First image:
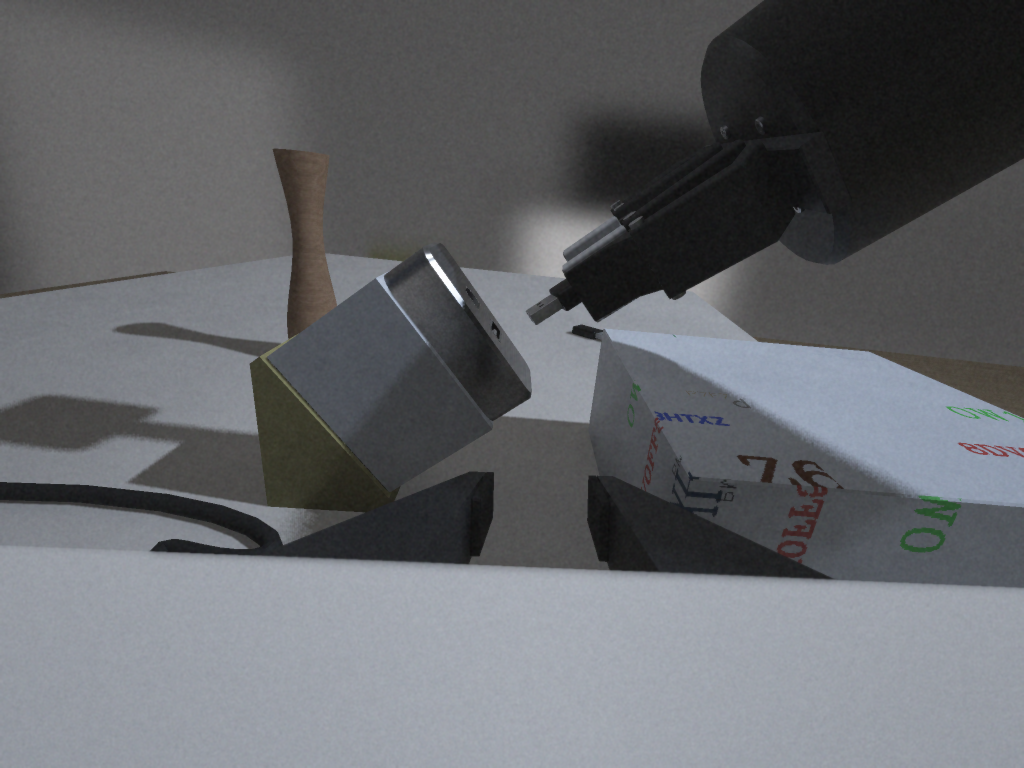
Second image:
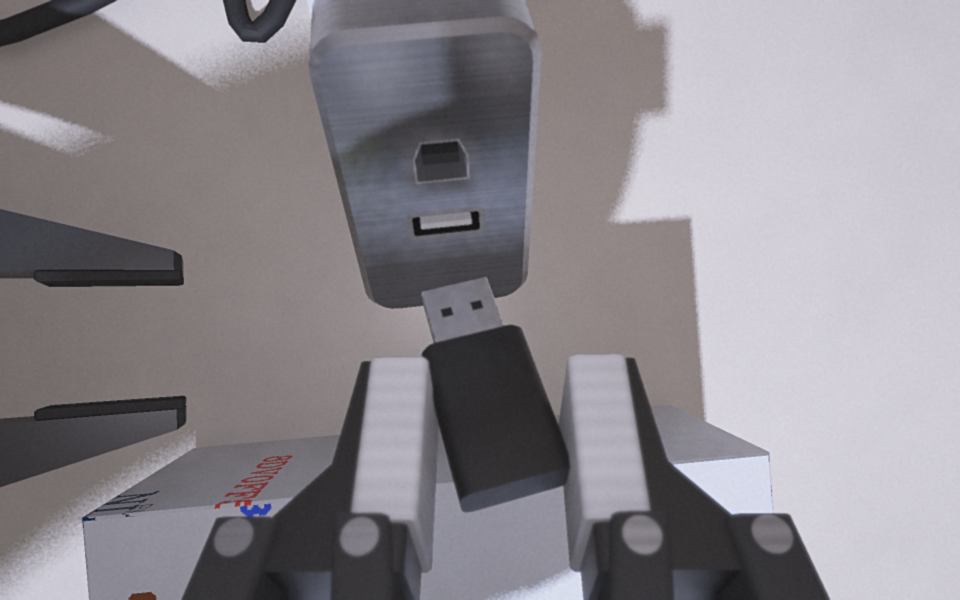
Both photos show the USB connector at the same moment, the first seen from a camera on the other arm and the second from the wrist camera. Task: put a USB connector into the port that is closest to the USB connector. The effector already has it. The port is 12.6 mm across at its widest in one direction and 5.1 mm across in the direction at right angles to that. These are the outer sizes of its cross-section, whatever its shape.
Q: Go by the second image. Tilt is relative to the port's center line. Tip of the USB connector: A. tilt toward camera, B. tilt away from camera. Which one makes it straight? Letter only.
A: B
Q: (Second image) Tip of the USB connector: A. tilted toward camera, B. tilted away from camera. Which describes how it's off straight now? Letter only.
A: A
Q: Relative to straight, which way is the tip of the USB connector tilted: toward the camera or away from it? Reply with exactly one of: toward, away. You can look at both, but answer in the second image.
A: toward
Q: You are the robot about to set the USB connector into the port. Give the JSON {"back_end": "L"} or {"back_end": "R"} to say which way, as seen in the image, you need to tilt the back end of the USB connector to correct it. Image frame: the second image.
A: {"back_end": "L"}
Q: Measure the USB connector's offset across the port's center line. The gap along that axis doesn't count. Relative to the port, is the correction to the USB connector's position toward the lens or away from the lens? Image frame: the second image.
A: Toward the lens
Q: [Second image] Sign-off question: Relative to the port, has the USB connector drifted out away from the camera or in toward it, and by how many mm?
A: Out away from the camera, 3.4 mm
